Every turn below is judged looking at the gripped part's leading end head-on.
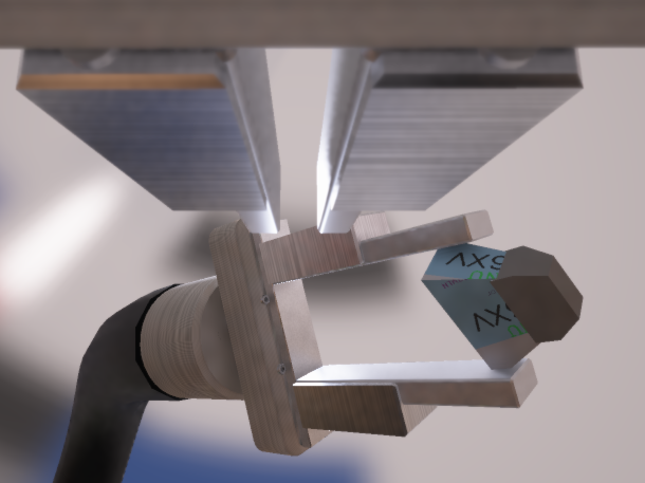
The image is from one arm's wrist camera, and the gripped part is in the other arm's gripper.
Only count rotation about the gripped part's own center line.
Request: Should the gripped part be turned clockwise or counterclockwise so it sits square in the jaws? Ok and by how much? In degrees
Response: 29° clockwise
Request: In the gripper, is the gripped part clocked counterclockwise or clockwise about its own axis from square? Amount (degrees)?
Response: 29° counterclockwise
